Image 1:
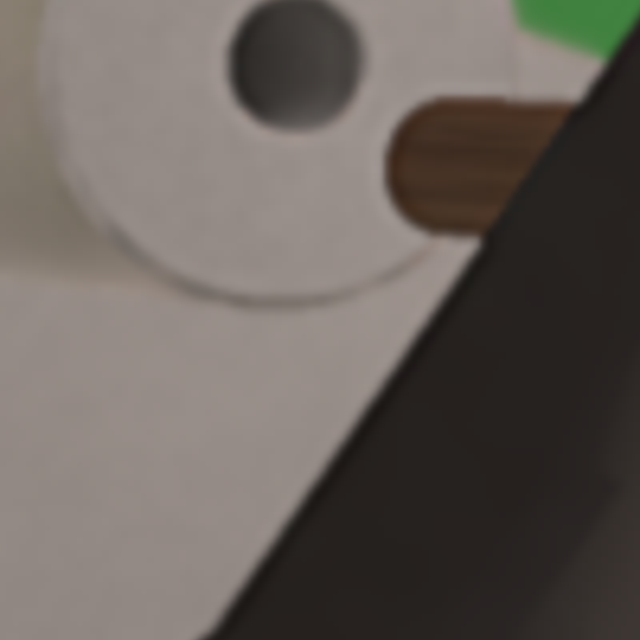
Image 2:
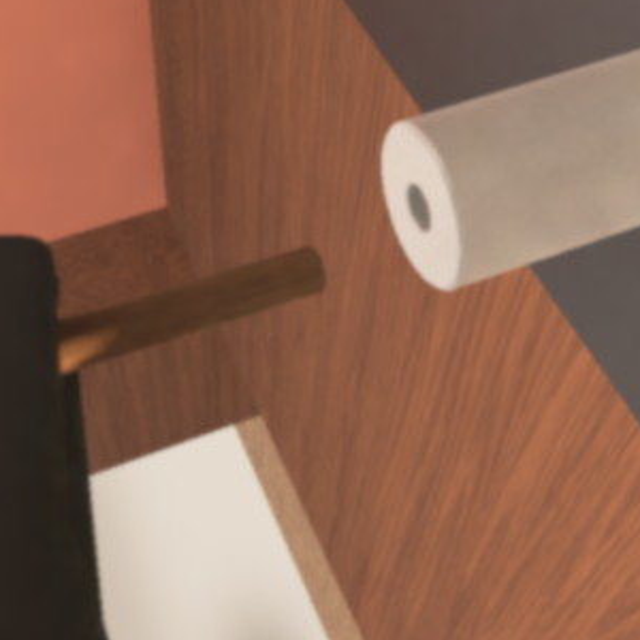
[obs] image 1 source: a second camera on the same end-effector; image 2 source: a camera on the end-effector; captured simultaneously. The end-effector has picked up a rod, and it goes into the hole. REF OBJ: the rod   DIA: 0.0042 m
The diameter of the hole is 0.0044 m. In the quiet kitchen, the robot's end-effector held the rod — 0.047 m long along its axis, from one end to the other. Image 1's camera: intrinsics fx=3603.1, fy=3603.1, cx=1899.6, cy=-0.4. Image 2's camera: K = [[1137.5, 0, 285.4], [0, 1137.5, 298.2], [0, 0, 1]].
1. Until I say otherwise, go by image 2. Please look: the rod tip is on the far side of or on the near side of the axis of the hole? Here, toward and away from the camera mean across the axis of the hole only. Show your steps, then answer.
Image 2: tip at [317, 268], hole at [418, 208]
Image 1: tip at [445, 165], hole at [298, 64]
Let g be the gap along the axis, d the offset away from image 2's camera, and s the offset downward in image 2
s ≈ 2.2 mm
In image 2 it looks 9.5 mm out along the axis: 0.93 g + 0.37 d = 9.5
In image 1 it looks 2.8 mm across the axis (down is positive): -0.92 d + 0.4 s = 2.8
Solving: g = 11.0 mm, d = -2.1 mm
Answer: Near side
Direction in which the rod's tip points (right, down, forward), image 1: [-0.79, -0.01, 0.61]
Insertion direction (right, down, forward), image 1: [-0.78, 0.00, 0.63]
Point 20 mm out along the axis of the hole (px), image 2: [205, 276]
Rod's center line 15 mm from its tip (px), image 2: [147, 321]
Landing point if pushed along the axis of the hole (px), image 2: [434, 229]
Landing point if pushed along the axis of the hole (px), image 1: [256, 154]
